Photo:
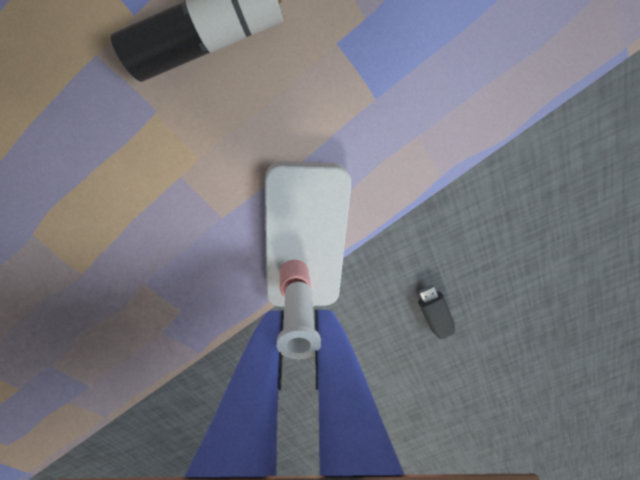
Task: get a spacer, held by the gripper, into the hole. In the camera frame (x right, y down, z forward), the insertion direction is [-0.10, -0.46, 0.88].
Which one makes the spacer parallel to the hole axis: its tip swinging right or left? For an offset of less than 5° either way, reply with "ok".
ok
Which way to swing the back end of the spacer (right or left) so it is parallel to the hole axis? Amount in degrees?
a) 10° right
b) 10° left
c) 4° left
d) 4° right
d
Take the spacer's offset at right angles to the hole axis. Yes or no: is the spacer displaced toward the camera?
Yes
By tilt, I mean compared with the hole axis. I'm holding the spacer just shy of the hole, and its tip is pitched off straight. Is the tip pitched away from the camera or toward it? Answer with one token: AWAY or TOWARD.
TOWARD
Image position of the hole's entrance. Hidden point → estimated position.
[295, 288]
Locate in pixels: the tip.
[298, 292]
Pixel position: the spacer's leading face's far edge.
[299, 302]
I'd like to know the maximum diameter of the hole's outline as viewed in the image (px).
26 px
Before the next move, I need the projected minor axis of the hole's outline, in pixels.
21 px
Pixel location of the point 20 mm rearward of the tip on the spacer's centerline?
[298, 334]
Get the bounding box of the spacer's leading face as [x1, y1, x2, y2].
[285, 282, 312, 302]
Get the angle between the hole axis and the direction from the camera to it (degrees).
37°
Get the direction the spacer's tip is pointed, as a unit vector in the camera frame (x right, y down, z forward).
[-0.04, -0.55, 0.83]
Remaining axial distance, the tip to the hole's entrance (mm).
8.3 mm
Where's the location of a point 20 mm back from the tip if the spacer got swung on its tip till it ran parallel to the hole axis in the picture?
[302, 330]
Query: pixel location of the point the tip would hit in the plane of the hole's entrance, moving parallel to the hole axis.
[297, 279]
